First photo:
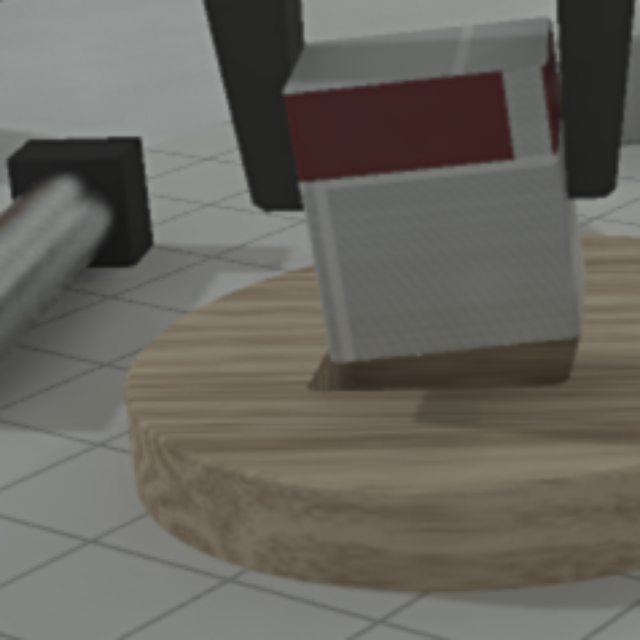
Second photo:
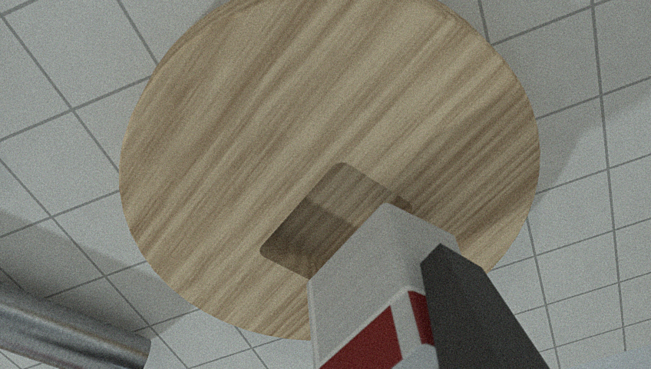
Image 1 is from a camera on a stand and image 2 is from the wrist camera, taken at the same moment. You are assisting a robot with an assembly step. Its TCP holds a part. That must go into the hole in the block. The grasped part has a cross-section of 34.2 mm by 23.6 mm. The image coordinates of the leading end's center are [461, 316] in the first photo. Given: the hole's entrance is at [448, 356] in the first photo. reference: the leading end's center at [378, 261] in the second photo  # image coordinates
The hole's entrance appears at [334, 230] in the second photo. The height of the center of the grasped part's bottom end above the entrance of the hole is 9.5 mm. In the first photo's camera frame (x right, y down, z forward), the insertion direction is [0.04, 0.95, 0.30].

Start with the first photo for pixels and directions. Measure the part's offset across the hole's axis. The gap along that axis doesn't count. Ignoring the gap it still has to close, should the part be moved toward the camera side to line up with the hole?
No
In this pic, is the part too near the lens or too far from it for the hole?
Too near
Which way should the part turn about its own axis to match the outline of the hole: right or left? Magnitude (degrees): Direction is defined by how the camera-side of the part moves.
Left, 3°
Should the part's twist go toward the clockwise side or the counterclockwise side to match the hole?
clockwise
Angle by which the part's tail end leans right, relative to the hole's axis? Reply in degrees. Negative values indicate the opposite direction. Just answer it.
-4
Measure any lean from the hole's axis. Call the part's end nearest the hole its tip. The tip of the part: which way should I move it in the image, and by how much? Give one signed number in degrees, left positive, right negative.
4°
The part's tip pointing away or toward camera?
away
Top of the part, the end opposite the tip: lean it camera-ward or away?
Away
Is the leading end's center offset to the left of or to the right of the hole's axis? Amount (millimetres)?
Right, 2.3 mm
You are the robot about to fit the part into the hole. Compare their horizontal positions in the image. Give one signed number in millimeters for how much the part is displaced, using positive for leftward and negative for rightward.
-2.3 mm
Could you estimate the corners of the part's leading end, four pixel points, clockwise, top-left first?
[349, 297], [586, 272], [582, 337], [329, 364]
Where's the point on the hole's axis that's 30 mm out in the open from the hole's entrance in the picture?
[432, 156]
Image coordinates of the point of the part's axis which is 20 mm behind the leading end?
[441, 182]
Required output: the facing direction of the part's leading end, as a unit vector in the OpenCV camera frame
[0.11, 0.93, 0.36]
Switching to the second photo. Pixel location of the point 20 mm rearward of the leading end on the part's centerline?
[393, 326]
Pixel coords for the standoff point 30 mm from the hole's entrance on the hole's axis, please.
[346, 316]
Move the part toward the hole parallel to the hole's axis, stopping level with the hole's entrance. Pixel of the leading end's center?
[373, 237]
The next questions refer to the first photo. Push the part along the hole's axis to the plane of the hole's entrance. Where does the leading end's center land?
[466, 380]
